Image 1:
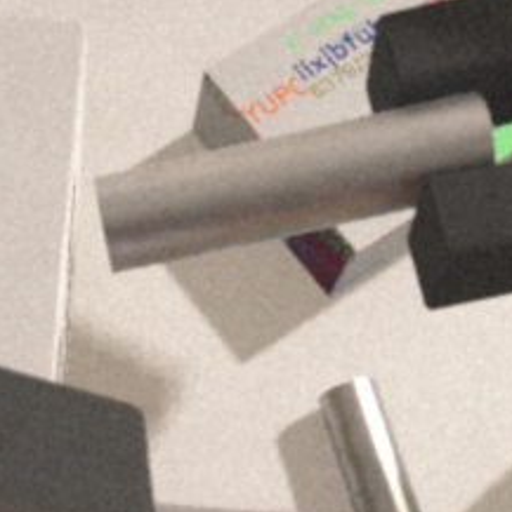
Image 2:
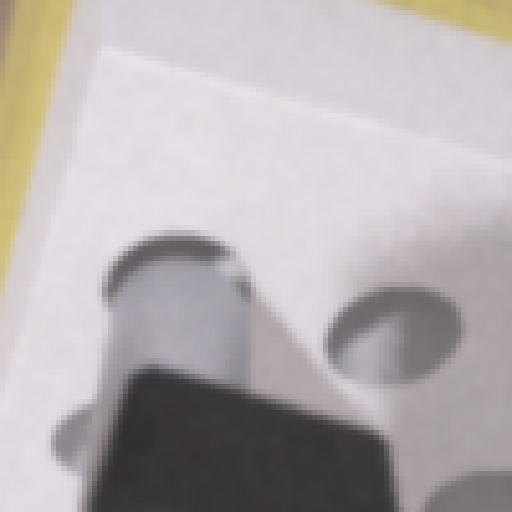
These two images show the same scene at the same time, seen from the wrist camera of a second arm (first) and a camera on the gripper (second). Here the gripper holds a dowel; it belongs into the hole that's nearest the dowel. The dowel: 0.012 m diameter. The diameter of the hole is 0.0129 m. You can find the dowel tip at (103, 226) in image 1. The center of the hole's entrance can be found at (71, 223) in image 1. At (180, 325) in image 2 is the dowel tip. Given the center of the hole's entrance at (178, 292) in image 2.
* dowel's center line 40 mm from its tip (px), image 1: (428, 154)
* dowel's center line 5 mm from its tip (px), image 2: (177, 354)
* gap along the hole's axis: 0.40 cm
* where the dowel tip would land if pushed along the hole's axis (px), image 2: (177, 292)
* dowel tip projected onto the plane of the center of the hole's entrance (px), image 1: (71, 223)
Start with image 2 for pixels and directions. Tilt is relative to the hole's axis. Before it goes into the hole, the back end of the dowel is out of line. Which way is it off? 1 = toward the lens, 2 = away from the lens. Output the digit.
1
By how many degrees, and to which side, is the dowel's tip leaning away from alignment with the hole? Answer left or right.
4.0 degrees, right
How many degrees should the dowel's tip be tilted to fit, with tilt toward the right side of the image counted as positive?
-4.0°
